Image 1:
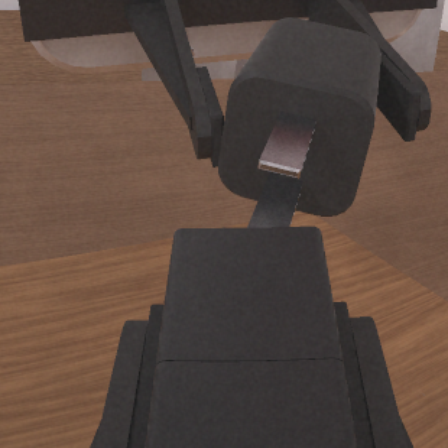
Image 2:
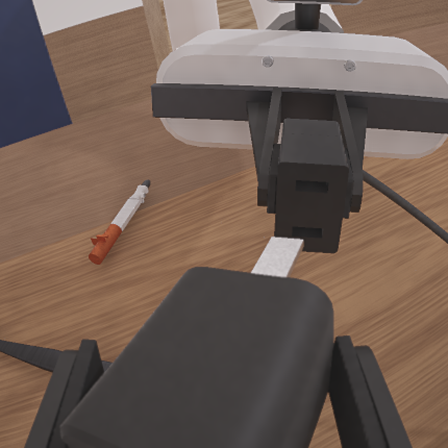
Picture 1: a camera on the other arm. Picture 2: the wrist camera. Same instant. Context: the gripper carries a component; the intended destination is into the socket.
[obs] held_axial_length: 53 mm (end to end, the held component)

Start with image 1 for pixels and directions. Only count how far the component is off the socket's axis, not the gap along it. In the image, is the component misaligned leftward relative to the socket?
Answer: No
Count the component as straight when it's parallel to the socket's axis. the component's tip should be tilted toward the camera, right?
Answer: no
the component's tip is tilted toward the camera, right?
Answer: yes
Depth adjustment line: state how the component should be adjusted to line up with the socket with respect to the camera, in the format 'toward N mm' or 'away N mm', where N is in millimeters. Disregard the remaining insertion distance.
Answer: toward 0.8 mm
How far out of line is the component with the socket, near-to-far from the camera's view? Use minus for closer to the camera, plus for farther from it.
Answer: +0.8 mm
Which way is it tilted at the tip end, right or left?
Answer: left
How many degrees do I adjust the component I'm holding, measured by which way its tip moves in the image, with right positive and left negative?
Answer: 14°
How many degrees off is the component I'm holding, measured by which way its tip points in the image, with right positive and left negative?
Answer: -14°
